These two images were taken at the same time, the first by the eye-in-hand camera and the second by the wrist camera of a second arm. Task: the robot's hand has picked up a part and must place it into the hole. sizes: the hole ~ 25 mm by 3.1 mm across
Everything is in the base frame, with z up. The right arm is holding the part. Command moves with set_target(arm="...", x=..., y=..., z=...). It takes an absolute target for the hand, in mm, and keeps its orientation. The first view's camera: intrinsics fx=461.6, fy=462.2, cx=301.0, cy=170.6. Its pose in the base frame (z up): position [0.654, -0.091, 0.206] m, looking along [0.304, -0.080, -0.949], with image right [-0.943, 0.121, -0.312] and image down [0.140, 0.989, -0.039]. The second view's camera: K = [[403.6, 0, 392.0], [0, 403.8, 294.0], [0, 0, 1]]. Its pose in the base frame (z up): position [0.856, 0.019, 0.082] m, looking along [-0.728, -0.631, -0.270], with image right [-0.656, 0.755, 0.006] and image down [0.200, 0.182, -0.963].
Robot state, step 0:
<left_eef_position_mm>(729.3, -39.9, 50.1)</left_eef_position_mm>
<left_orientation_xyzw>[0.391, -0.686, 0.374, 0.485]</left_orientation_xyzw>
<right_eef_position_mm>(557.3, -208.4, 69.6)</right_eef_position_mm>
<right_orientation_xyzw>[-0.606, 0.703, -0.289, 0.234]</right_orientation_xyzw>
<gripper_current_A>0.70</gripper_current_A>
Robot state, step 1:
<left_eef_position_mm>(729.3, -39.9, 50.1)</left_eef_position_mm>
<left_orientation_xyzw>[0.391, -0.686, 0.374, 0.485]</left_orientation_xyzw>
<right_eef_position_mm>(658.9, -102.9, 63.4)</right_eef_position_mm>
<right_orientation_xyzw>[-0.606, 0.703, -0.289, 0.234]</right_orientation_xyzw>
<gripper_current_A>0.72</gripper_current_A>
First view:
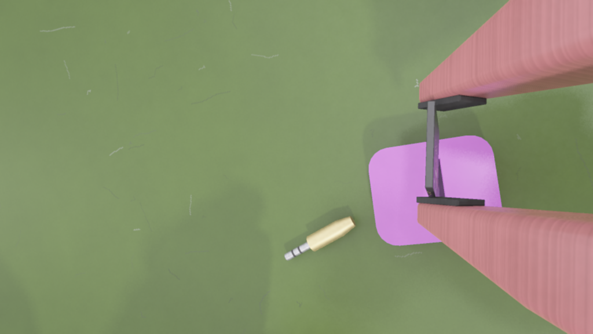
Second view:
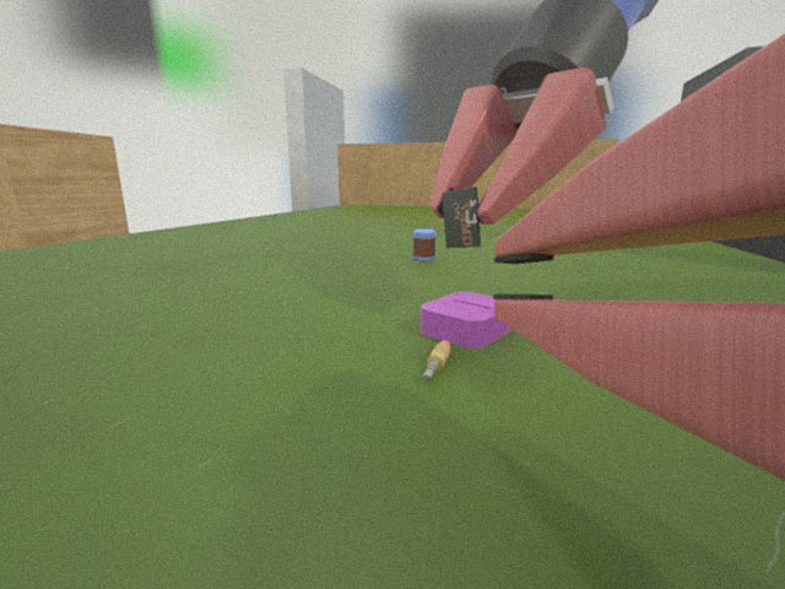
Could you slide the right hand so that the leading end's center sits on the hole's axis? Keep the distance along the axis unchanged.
set_target(arm="right", x=659.3, y=-95.1, z=63.4)

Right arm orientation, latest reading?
[-0.606, 0.703, -0.289, 0.234]
